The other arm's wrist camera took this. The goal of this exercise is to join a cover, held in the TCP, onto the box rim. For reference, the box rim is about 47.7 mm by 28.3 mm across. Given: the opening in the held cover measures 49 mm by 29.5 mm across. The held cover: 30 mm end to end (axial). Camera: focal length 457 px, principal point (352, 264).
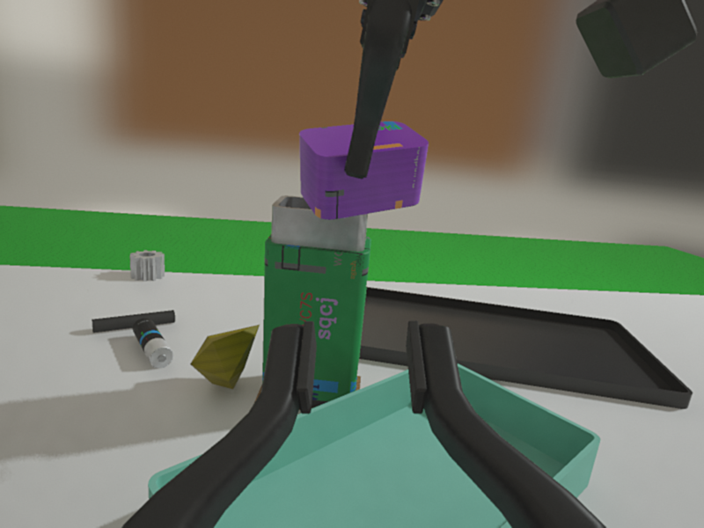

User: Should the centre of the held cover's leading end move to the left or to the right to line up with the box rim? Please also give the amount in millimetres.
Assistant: 18.3 mm left

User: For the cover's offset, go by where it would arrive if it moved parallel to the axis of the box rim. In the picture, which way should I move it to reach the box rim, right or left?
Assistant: left

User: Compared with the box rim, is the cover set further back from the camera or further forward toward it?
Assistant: Further forward

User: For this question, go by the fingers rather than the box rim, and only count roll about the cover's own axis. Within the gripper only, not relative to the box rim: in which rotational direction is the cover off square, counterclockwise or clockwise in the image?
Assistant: Counterclockwise

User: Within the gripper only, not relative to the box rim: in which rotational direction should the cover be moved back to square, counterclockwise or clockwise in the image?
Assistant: Clockwise

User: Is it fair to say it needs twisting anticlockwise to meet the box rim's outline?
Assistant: No

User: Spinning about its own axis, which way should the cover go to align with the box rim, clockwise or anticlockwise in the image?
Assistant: It should go clockwise.

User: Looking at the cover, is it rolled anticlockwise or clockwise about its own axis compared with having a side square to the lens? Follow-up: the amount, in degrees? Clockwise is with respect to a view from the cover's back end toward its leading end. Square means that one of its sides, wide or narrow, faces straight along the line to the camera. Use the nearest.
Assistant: 25 degrees anticlockwise

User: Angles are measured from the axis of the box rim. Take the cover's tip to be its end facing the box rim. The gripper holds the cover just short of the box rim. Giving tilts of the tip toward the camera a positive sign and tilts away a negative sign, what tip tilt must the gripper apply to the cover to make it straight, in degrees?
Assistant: +16°

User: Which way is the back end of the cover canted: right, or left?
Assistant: It's canted left.

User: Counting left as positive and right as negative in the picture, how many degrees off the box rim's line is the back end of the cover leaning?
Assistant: 2°
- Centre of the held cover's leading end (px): (359, 196)
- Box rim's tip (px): (322, 204)
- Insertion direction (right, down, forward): [-0.08, 0.94, 0.34]
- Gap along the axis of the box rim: 8.5 mm
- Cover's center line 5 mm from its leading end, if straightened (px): (360, 186)
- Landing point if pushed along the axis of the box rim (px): (358, 213)
